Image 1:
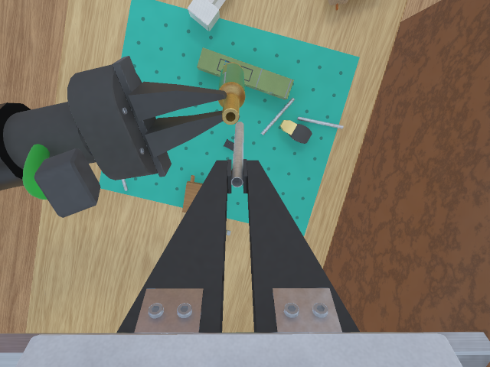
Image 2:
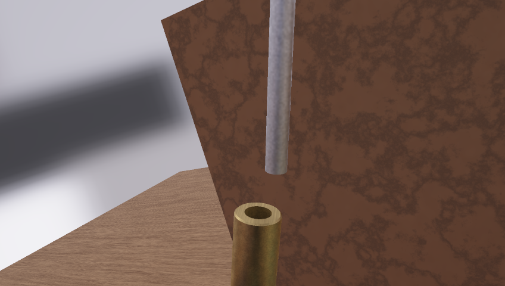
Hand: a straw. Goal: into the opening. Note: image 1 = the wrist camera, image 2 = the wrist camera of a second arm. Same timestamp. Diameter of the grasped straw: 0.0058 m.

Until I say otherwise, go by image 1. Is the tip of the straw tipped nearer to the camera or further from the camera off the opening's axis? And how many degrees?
Further, 2°
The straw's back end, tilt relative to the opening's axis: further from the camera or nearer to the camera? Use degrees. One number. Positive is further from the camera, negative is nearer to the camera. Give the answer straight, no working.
-2
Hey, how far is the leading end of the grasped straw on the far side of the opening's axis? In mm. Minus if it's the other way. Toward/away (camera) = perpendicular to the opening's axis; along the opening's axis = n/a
2.5
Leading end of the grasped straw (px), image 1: (239, 125)
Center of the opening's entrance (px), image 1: (230, 116)
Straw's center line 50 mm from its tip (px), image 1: (238, 158)
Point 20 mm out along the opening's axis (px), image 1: (230, 128)
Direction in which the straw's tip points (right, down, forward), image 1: [0.03, -0.51, 0.86]
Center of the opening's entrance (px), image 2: (258, 212)
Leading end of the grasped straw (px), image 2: (276, 170)
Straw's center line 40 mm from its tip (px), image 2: (282, 7)
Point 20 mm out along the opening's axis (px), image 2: (263, 136)
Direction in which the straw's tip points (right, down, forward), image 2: [-0.02, 0.95, 0.31]
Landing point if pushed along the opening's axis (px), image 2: (273, 203)
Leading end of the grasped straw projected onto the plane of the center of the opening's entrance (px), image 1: (239, 120)
